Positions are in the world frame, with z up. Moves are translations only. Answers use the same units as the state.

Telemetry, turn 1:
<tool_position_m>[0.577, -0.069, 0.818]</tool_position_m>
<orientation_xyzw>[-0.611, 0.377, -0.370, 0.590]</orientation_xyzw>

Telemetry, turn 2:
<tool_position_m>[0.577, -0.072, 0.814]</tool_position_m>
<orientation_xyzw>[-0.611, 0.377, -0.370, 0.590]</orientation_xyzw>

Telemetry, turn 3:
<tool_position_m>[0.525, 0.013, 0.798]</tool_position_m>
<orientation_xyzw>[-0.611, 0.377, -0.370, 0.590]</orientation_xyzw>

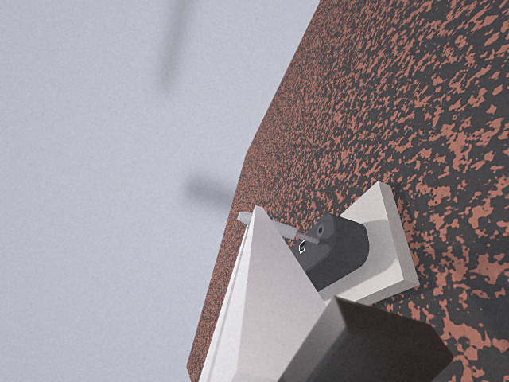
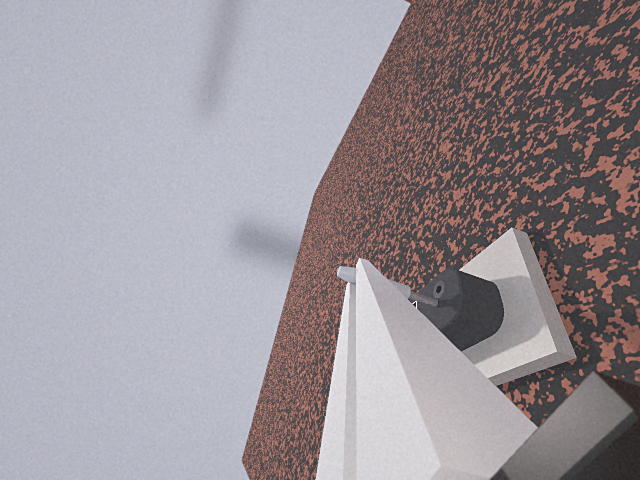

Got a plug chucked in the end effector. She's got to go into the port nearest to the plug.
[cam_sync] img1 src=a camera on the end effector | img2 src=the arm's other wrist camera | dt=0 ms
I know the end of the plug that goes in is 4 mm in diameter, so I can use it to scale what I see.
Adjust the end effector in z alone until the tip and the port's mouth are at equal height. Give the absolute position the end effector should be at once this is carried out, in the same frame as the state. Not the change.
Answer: [0.525, 0.013, 0.798]
